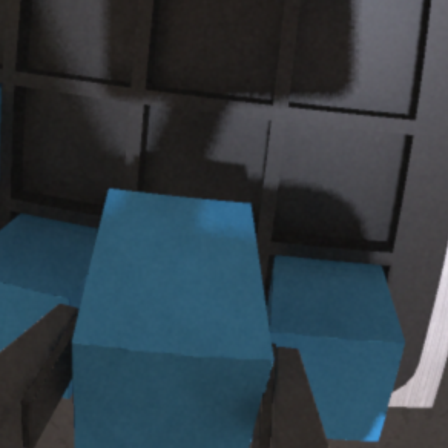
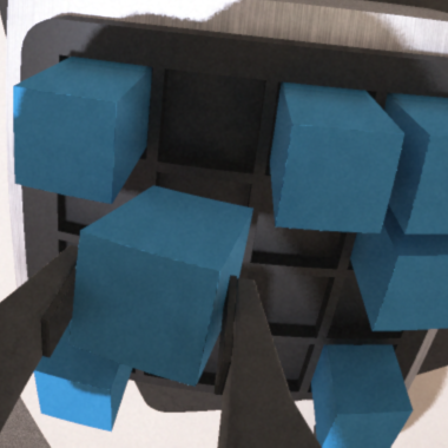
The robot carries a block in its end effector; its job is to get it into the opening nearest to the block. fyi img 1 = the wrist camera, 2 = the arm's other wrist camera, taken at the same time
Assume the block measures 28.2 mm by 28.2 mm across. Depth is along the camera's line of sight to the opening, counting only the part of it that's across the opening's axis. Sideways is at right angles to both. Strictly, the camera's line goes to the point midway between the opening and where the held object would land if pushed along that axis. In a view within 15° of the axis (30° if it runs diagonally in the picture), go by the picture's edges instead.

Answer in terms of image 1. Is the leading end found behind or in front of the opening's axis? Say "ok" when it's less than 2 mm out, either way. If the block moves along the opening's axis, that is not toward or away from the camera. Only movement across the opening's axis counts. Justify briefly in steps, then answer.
Image 1: leading end at (173, 252), opening at (200, 173)
Image 2: leading end at (194, 243), opening at (199, 219)
Let g be the gap along the axis, d the offset away from image 1's camera, and s the offset to the right in image 1
s ≈ 2.0 mm
In image 1 it looks 17.6 mm out along the axis: 0.32 g + 0.95 d - 0.02 s = 17.6
In image 2 it looks 7.2 mm out along the axis: 0.51 g - 0.84 d - 0.2 s = 7.2
Solving: g = 29.3 mm, d = 8.7 mm
=> behind

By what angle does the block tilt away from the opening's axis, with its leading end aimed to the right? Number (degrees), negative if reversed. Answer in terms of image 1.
-12

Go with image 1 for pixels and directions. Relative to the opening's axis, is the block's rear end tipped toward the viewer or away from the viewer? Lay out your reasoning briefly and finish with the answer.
Leading end at (173, 252)
30 mm back along its center line: (168, 354)
If it were straight, that would be at (140, 323)
The difference has a component of 19.9 px away from the viewer
At about 4.77 px/mm, that's 19.9 / 4.77 = 4.2 mm
Its rear end leans asin(4.2 / 30) = 8° that way, so its leading end points toward the viewer
=> away
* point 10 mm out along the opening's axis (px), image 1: (194, 186)
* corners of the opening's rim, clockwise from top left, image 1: (143, 104), (271, 120), (256, 239), (134, 222)
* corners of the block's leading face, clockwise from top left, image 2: (153, 185), (253, 208), (234, 299), (139, 273)
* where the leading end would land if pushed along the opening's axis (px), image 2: (204, 196)
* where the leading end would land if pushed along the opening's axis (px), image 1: (194, 206)

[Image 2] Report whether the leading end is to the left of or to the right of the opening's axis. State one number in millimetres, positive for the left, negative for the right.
0.0
